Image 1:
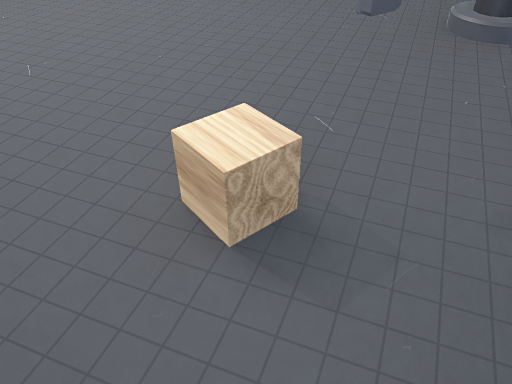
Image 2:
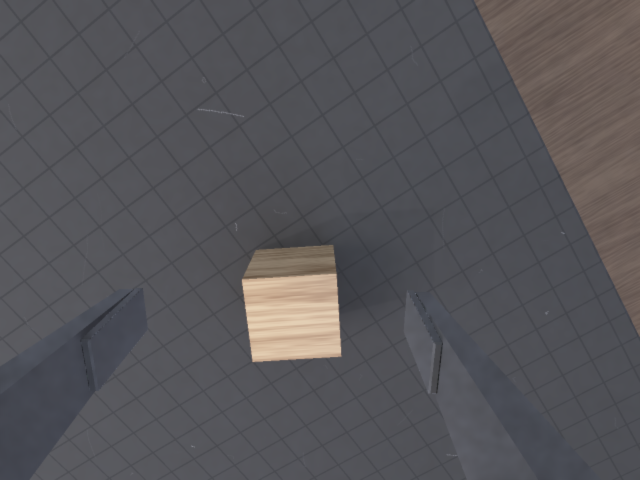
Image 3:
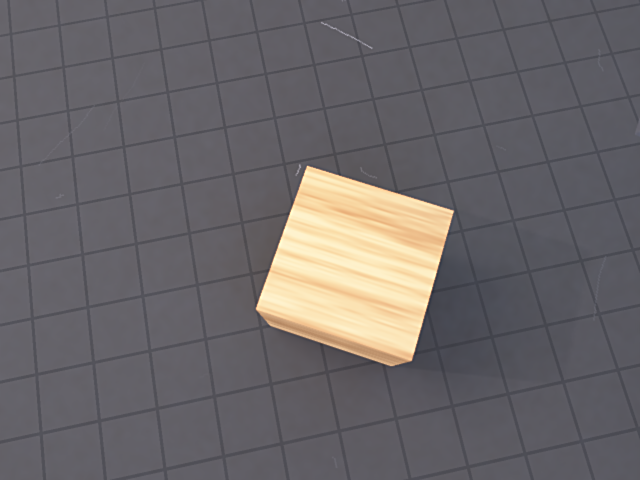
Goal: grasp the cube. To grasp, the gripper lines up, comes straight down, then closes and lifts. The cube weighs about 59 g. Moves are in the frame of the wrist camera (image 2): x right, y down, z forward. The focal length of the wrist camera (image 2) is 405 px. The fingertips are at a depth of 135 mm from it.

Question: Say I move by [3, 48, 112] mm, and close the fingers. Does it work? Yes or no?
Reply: No

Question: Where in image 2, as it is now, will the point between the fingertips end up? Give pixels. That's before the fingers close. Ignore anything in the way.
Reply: [301, 357]
